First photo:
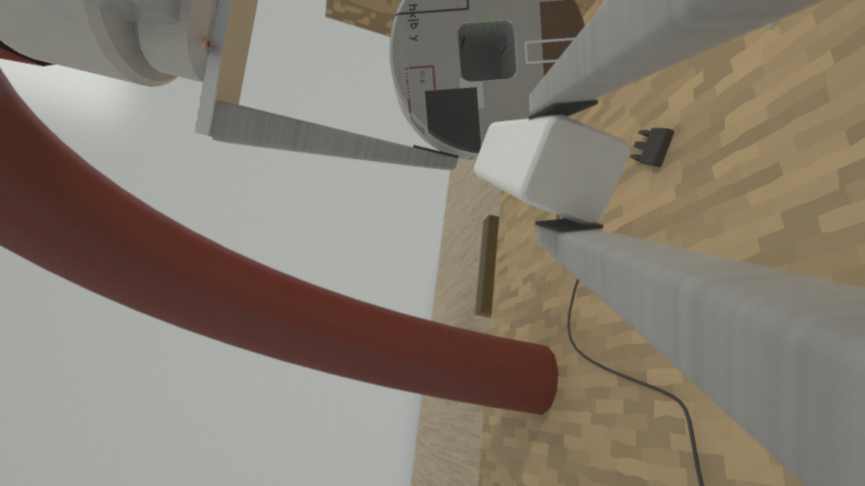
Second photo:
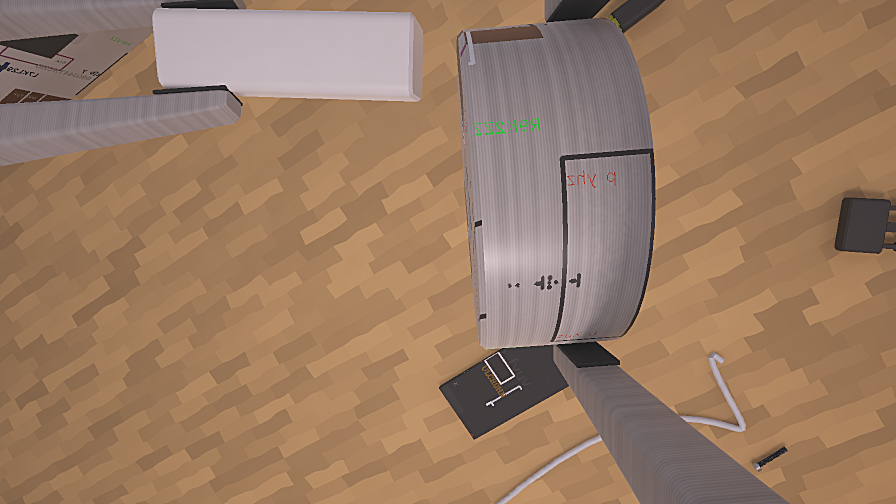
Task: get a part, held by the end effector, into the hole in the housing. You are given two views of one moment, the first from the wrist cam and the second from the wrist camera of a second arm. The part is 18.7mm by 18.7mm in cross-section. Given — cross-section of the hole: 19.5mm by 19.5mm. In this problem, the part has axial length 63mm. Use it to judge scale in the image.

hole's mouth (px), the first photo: [487, 50]
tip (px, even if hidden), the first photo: [506, 156]
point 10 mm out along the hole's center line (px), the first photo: [492, 41]
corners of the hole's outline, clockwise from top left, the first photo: [457, 23], [513, 19], [517, 77], [461, 82]
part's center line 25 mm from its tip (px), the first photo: [526, 161]
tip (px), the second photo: [418, 60]
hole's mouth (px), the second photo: [467, 196]
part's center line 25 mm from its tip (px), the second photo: [320, 58]
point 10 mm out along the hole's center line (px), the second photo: [424, 200]
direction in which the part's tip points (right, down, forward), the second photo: [1.00, 0.05, -0.07]
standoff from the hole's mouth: 10 mm
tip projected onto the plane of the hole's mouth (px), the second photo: [456, 57]
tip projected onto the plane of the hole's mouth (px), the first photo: [501, 158]
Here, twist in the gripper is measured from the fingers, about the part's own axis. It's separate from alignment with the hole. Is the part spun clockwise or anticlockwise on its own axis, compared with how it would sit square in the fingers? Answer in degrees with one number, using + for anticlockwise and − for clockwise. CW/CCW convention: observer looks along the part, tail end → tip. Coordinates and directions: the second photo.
-25
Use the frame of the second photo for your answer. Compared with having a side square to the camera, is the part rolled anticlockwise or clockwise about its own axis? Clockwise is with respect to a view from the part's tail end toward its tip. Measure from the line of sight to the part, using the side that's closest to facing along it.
anticlockwise
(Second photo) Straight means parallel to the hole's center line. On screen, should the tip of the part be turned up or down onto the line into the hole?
up
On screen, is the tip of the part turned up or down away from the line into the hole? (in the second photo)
down
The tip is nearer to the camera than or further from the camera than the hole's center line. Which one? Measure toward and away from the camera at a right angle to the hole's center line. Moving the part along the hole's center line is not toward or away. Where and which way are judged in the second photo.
further
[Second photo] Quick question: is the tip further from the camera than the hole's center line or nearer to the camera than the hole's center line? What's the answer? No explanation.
further
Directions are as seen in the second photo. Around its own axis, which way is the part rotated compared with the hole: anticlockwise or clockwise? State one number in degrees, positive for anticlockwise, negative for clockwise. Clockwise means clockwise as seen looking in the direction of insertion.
-24
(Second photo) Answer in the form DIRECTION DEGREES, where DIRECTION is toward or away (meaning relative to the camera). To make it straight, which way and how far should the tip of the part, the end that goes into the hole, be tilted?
away 4
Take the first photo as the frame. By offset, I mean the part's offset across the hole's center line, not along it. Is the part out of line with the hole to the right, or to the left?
right
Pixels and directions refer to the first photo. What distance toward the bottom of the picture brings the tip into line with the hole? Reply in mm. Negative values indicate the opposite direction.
-37
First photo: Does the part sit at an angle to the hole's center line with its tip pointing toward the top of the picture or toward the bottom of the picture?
up
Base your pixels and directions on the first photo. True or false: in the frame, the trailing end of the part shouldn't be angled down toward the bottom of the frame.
True
